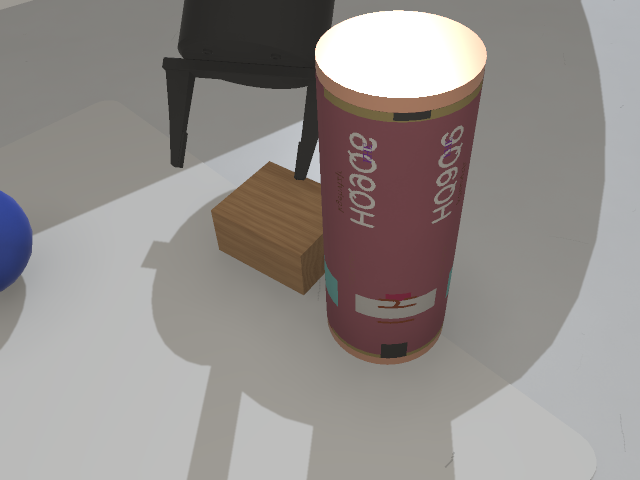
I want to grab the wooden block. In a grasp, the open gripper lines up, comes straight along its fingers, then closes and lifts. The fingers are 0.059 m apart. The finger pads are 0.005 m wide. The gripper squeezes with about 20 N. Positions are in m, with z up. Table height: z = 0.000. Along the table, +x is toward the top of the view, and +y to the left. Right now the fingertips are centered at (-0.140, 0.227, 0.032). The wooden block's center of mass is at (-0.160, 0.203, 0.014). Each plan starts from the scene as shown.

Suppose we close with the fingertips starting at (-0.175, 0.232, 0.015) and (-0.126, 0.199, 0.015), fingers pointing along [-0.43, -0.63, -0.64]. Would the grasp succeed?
Yes

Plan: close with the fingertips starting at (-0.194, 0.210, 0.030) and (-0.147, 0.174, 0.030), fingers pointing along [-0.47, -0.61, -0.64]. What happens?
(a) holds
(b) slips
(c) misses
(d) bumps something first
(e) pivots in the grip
c

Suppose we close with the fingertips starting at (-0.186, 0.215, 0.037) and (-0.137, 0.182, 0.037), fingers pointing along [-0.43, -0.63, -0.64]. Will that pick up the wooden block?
No.

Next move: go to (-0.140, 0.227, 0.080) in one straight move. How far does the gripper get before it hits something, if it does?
All the way

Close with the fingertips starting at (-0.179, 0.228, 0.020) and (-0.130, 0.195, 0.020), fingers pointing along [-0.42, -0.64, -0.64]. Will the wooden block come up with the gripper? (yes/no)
yes

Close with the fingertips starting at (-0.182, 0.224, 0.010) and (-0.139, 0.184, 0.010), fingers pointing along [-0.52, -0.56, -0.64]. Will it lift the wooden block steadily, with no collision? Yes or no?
Yes

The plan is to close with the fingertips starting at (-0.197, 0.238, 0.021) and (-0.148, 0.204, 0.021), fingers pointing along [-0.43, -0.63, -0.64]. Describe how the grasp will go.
A finger hits the wooden block on the way in.

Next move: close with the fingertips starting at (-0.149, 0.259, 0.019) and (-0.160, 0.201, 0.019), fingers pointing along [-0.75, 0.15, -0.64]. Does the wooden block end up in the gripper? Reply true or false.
false

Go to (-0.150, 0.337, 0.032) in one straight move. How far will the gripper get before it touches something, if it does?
All the way

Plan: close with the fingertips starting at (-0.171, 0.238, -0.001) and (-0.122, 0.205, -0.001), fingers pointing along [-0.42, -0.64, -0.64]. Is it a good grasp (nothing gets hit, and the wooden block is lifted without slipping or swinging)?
No
